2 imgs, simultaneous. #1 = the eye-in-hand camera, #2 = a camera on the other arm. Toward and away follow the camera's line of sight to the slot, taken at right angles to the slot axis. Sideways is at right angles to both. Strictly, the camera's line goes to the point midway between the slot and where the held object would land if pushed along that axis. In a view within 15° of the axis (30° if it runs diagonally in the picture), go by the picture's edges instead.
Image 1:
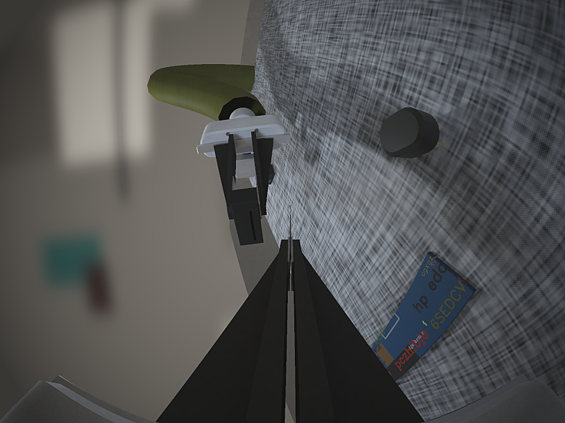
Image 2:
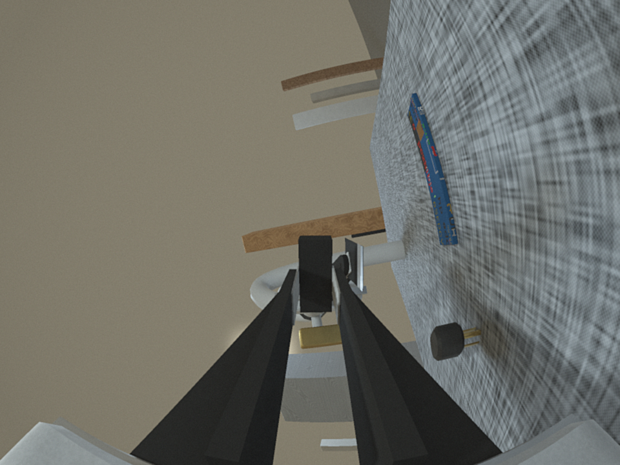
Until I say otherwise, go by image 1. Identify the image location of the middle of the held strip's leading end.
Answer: (290, 221)
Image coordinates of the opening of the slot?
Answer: (253, 226)
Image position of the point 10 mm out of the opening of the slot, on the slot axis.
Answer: (254, 237)
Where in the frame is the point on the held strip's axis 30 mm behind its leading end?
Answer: (290, 253)
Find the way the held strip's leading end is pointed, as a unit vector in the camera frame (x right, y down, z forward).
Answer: [0.02, -0.66, 0.75]
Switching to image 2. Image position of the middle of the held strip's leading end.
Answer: (363, 269)
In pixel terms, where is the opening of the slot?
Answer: (320, 267)
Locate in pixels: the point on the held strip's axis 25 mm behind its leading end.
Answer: (351, 260)
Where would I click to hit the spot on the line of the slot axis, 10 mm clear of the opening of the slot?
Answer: (320, 262)
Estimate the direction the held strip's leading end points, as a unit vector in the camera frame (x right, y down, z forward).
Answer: [0.16, 0.12, -0.98]
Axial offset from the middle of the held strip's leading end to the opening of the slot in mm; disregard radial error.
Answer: 2 mm
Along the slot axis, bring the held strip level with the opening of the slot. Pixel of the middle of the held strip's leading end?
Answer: (363, 270)
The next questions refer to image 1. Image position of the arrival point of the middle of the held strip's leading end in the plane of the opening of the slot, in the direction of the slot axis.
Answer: (289, 219)
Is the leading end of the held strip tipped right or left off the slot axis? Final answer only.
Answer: Right
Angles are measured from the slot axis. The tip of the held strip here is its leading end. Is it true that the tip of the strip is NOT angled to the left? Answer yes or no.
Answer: yes
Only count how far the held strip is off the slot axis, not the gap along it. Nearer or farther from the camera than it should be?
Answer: nearer
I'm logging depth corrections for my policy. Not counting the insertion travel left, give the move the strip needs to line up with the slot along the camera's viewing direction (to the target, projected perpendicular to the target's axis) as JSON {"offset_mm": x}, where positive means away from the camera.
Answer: {"offset_mm": 1}
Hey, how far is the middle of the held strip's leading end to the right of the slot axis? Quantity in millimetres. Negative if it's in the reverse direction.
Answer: 27
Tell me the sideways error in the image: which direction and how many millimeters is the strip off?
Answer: Right, 27 mm
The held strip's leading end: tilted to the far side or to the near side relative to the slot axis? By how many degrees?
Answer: Far side, 2°
